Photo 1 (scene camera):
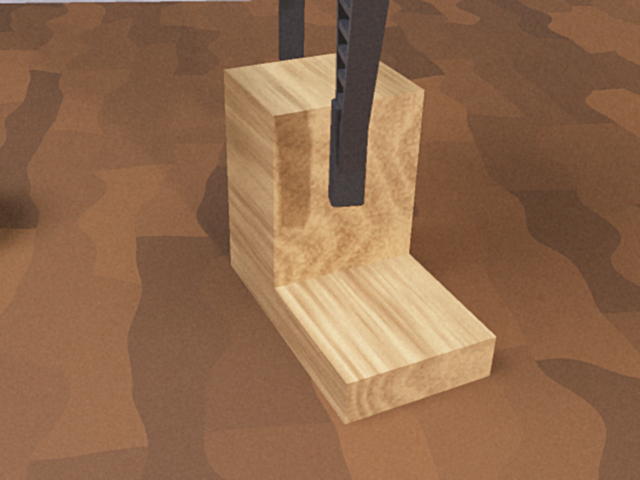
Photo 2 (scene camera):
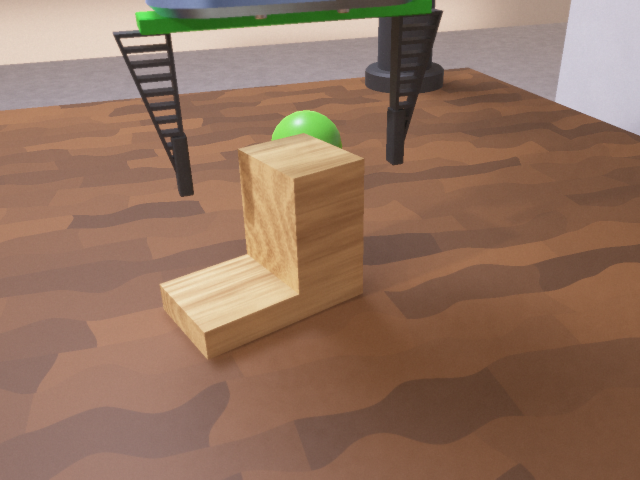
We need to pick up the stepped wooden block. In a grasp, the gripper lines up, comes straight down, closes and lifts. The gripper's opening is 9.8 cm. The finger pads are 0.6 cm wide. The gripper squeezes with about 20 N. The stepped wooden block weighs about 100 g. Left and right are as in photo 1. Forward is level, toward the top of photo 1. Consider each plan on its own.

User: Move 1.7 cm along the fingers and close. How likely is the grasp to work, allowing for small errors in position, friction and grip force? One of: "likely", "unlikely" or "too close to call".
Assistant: likely

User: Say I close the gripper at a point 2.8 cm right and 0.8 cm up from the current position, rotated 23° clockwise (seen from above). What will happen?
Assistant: It slips out as the fingers close.

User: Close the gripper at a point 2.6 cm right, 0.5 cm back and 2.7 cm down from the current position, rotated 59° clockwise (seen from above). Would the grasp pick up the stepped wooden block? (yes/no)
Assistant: no

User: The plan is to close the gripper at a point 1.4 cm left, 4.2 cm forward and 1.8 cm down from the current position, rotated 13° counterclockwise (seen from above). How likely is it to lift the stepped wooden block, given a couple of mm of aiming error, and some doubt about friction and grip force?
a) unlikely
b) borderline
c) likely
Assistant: a

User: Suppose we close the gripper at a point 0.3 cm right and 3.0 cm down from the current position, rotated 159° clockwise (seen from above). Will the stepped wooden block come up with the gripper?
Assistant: Yes

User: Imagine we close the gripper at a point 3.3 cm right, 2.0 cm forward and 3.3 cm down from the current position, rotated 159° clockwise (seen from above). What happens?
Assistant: The fingers miss it, and close on air.
